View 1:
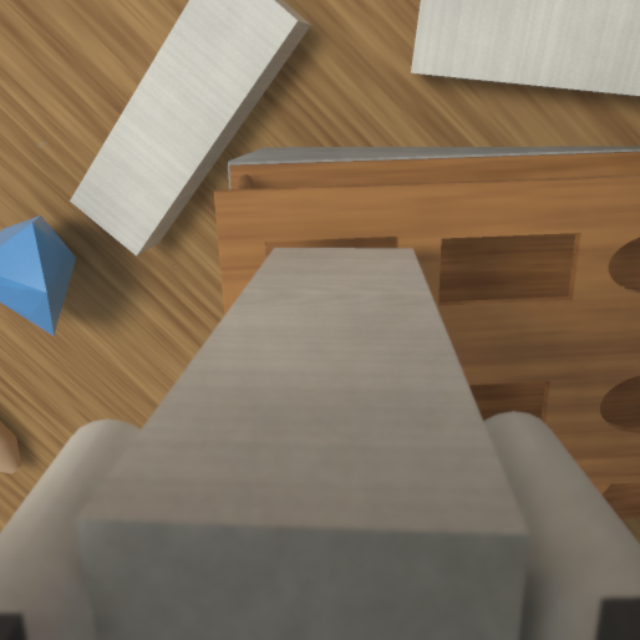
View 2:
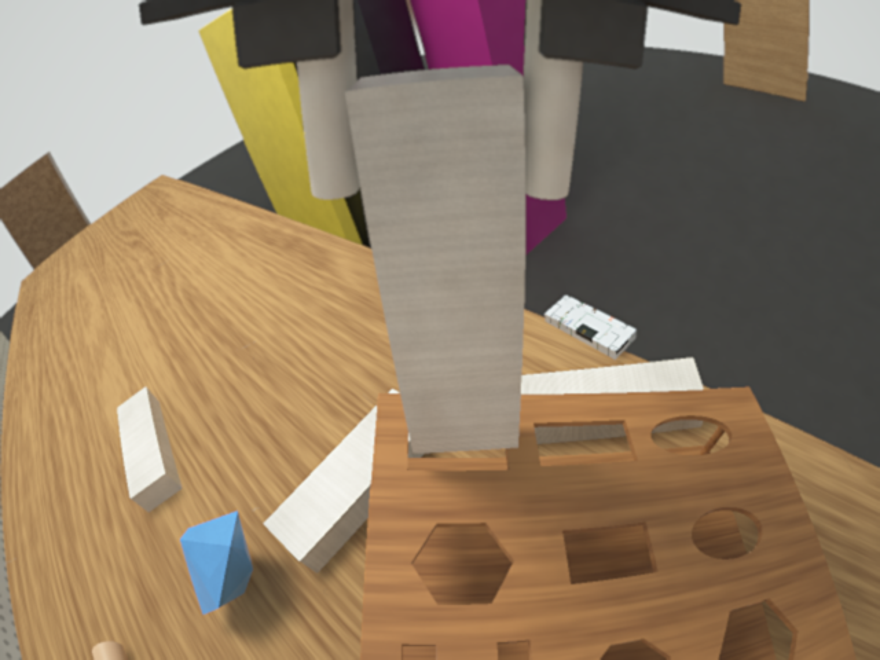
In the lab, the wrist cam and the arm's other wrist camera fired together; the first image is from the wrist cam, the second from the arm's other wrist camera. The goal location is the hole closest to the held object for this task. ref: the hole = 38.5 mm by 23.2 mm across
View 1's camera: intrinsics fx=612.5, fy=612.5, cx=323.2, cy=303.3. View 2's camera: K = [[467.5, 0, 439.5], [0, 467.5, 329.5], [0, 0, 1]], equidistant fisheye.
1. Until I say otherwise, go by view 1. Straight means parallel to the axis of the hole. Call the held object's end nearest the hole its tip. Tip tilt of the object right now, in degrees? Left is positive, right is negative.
-5.8°
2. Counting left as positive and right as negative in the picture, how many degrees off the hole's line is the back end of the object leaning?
5.8°
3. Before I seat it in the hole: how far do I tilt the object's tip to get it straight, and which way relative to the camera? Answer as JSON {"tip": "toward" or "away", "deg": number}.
{"tip": "toward", "deg": 5.9}
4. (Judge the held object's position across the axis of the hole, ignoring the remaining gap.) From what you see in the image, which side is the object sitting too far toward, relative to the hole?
The right
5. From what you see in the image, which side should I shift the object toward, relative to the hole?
The left
